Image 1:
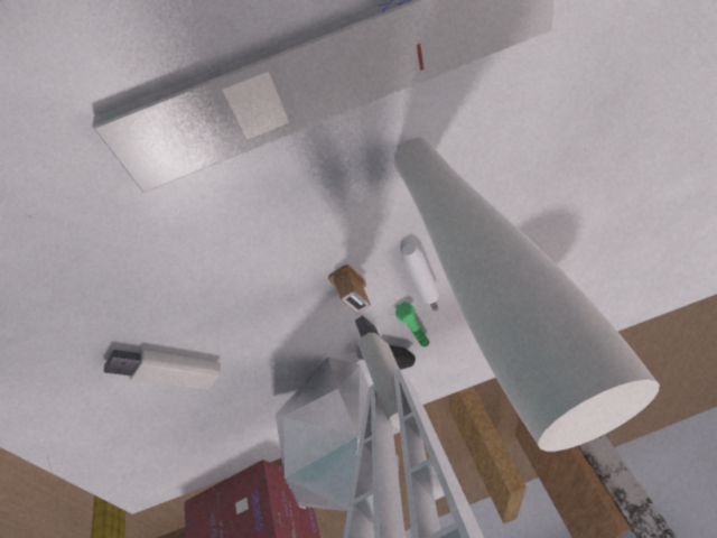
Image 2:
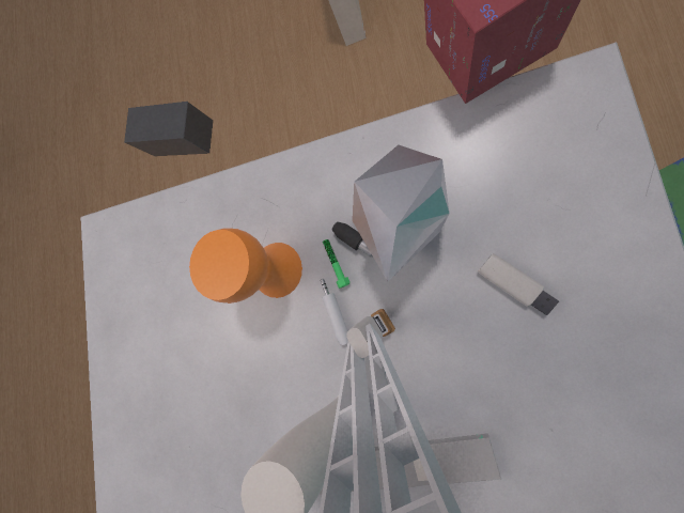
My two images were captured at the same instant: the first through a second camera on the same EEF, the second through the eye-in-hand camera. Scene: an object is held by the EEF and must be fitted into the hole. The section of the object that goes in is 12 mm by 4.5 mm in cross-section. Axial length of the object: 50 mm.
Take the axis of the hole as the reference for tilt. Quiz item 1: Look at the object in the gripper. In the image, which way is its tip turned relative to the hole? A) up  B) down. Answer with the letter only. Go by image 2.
A
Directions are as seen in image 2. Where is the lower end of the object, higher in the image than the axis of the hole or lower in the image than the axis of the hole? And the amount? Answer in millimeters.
Higher, 0.9 mm
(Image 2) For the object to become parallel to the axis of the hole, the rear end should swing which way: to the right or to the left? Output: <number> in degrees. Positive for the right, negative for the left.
-1
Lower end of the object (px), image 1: [365, 323]
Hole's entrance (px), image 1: [356, 302]
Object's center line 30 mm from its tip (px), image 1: [387, 377]
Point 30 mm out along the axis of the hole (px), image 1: [376, 354]
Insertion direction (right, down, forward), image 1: [-0.29, -0.68, 0.67]
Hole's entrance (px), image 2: [379, 324]
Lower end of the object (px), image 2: [375, 325]
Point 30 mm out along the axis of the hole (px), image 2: [371, 330]
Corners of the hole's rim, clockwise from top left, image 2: [372, 318], [377, 315], [386, 330], [381, 333]
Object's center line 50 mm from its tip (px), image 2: [358, 342]
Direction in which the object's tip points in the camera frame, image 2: [0.28, 0.02, 0.96]
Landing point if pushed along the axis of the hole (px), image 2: [378, 323]
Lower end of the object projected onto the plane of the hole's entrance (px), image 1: [357, 303]
